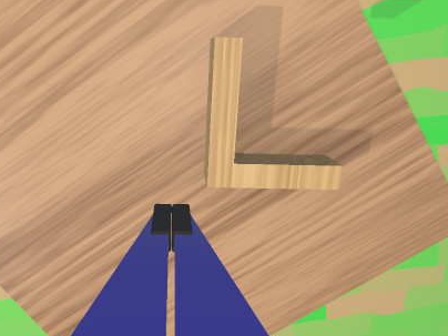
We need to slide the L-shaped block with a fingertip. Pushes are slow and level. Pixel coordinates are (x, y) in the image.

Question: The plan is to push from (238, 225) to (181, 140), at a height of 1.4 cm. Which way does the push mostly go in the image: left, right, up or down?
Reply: up

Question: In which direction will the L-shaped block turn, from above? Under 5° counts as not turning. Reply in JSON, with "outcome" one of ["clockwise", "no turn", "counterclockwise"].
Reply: {"outcome": "clockwise"}
